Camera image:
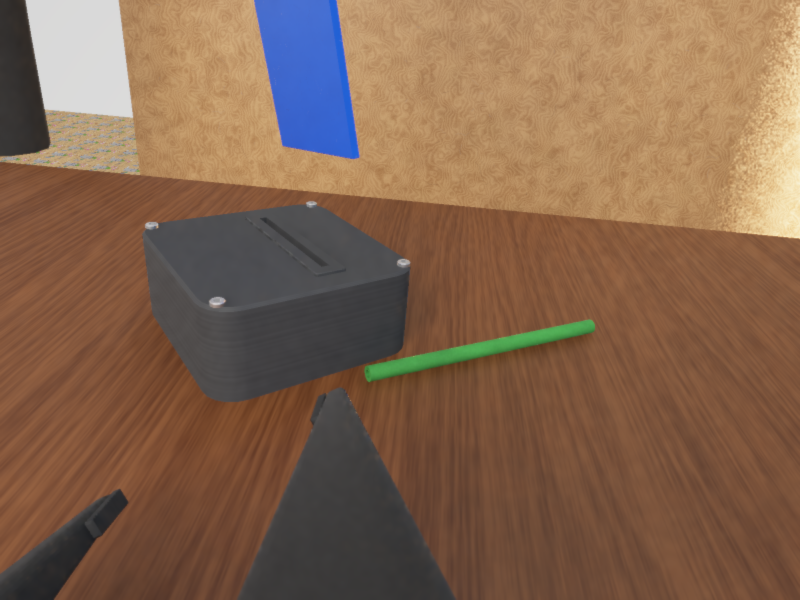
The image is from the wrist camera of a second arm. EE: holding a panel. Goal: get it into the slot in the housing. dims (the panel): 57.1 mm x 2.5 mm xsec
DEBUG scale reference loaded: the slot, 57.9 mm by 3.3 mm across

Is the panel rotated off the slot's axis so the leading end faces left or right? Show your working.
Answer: Leading end at (317, 151)
30 mm back along its center line: (301, 61)
If it were straight, that would be at (318, 61)
The difference has a component of 16.8 px left
At about 3.04 px/mm, that's 16.8 / 3.04 = 5.5 mm
Its rear end leans asin(5.5 / 30) = 11° that way, so its leading end points right
Answer: right
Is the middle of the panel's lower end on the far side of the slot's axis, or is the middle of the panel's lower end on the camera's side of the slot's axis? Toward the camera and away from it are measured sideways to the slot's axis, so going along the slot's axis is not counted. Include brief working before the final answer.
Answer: Leading end at (317, 151), slot at (291, 239)
Gap along the axis ≈ 41.1 mm
Pushed straight in, it lands at (315, 258)
Its miss has a component of 17.9 px towards the camera
Scale that way ≈ 0.96 px/mm
Offset = 17.9 / 0.96 = 18.6 mm
Answer: camera's side
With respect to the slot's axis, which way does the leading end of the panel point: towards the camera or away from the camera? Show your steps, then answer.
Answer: If it were straight, the panel would be seen about 76° from end-on
It's seen about 81° from end-on
Its rear end leans 81 - 76 = 5° away from the camera, so its leading end points towards the camera
Answer: towards
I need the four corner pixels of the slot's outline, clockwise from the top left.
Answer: (259, 218), (266, 217), (329, 265), (321, 266)
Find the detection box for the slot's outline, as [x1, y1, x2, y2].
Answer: [259, 217, 329, 266]
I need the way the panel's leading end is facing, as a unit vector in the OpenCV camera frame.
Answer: [0.12, 0.91, 0.40]
